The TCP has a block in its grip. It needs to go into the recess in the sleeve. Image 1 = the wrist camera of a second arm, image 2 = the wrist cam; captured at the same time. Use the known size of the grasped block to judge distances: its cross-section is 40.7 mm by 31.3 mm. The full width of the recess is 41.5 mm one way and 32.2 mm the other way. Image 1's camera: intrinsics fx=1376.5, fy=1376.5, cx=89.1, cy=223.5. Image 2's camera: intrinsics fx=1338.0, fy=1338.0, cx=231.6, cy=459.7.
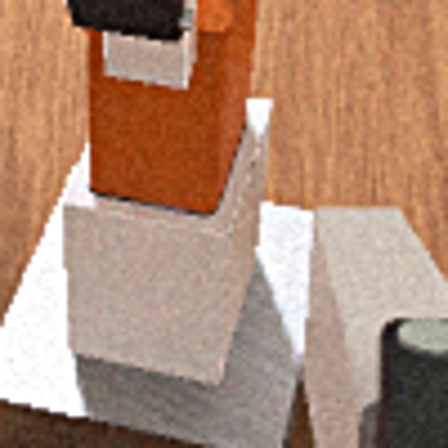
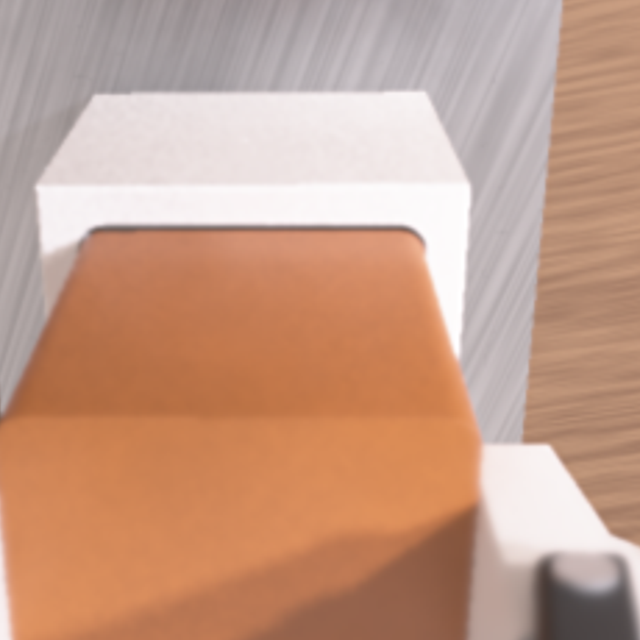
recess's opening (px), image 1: [170, 150]
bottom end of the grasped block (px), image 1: [171, 146]
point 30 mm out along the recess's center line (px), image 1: [174, 53]
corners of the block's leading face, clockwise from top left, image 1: [132, 85], [250, 106], [214, 214], [86, 189]
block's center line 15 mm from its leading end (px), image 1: [172, 100]
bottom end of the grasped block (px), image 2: [251, 355]
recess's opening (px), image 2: [252, 352]
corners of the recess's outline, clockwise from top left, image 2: [75, 224], [429, 224], [415, 469], [91, 468]
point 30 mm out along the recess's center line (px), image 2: [245, 460]
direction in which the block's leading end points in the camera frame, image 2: [0.04, -0.44, 0.90]
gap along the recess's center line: 1.1 mm
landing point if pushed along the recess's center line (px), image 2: [252, 352]
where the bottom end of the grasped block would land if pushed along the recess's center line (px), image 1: [171, 150]
